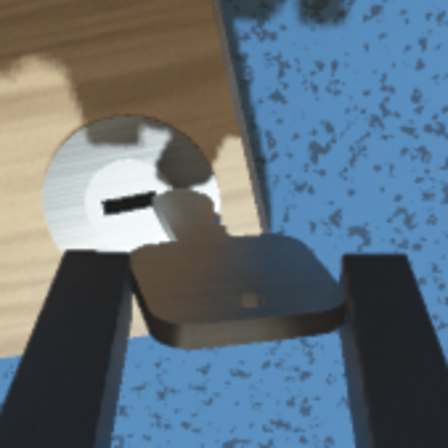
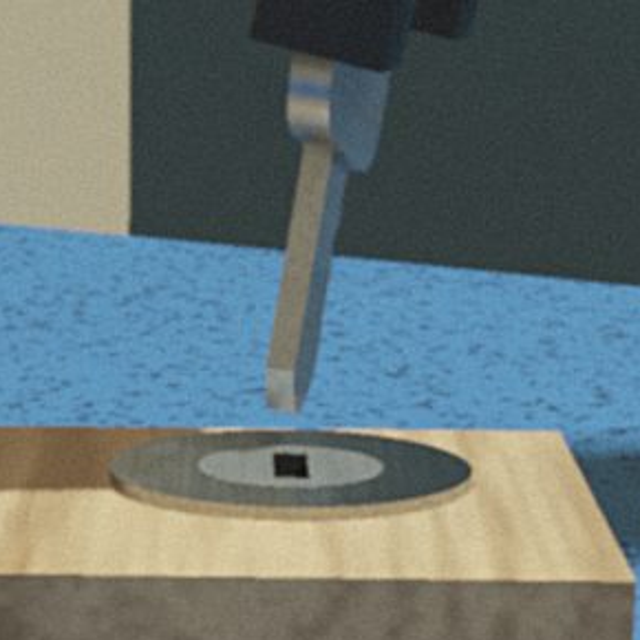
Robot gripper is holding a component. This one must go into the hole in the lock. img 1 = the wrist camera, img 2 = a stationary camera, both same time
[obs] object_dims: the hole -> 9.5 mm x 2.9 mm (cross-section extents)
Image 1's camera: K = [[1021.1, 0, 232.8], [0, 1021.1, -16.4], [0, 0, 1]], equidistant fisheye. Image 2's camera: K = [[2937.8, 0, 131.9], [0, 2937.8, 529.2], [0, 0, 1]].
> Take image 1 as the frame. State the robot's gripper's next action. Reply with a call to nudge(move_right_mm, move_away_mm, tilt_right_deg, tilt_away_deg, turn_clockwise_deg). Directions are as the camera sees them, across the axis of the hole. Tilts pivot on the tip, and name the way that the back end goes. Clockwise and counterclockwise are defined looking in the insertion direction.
nudge(-6.8, 4.7, -17, -1, -13)
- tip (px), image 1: (176, 195)
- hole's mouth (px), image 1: (130, 203)
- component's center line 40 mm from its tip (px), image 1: (244, 305)
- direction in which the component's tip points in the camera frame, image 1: [-0.26, -0.16, 0.95]
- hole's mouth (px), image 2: (290, 465)
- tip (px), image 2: (283, 410)
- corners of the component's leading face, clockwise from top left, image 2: (266, 407), (294, 411), (300, 414), (272, 409)
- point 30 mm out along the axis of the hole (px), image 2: (297, 93)
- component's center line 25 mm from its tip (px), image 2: (335, 116)
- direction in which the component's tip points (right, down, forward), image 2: [-0.17, 0.98, 0.00]
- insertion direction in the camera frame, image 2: [0.00, 0.97, 0.24]
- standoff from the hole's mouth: 2.9 mm
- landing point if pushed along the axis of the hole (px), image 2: (282, 444)
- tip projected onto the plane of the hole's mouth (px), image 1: (178, 190)
